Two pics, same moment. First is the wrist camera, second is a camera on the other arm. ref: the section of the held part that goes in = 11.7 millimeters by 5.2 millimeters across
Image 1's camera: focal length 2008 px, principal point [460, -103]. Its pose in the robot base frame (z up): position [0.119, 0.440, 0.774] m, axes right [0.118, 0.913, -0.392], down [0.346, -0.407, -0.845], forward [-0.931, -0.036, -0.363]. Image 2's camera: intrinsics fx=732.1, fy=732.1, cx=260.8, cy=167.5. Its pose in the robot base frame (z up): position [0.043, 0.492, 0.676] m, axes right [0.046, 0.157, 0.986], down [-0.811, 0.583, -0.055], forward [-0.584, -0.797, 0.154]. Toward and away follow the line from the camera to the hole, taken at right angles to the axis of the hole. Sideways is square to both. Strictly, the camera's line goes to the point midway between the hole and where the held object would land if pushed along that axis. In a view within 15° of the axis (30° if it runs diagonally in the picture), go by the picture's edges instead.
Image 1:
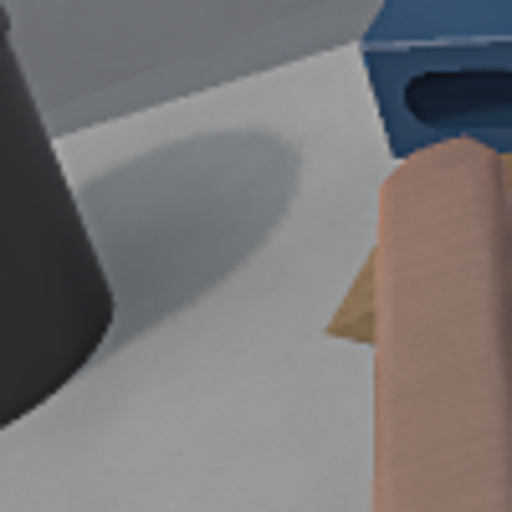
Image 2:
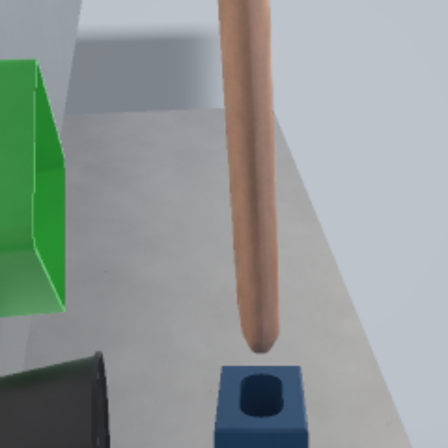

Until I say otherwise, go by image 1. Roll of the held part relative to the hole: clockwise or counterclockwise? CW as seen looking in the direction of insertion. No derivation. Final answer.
counterclockwise
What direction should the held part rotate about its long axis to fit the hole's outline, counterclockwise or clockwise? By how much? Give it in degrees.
7° clockwise
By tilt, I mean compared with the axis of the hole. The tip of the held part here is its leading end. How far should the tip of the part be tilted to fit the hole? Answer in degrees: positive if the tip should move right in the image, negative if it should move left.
+16°
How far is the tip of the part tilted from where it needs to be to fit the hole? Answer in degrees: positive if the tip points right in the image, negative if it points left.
-16°
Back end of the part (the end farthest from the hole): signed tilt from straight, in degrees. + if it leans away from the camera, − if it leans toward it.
-9°
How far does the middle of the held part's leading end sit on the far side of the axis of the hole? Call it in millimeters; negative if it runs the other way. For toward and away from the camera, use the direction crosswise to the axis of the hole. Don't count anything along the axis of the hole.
+0.2
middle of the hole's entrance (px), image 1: [469, 99]
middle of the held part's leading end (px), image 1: [442, 158]
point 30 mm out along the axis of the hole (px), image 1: [364, 308]
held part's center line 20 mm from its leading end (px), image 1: [446, 301]
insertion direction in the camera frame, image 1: [0.28, -0.46, 0.84]
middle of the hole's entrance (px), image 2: [261, 394]
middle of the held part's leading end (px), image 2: [259, 336]
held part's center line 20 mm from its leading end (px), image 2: [253, 219]
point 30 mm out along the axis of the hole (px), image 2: [261, 193]
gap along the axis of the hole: 9.0 mm
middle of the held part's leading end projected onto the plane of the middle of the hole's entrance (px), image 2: [259, 394]
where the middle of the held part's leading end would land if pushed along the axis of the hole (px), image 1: [470, 102]
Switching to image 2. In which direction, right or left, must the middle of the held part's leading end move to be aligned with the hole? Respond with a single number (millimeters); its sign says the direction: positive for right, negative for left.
+0.3
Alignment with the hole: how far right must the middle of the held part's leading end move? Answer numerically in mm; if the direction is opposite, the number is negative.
+0.3
